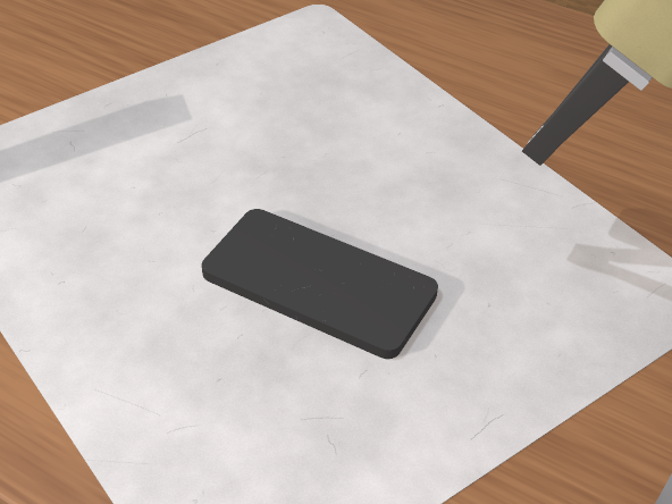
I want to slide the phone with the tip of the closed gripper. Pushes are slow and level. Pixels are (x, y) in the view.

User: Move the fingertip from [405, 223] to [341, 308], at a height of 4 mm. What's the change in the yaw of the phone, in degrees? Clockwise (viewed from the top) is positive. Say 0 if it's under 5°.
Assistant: 36

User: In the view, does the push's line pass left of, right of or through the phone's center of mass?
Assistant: Right of it

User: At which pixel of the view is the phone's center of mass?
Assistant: [318, 279]

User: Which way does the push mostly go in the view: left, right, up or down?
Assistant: down
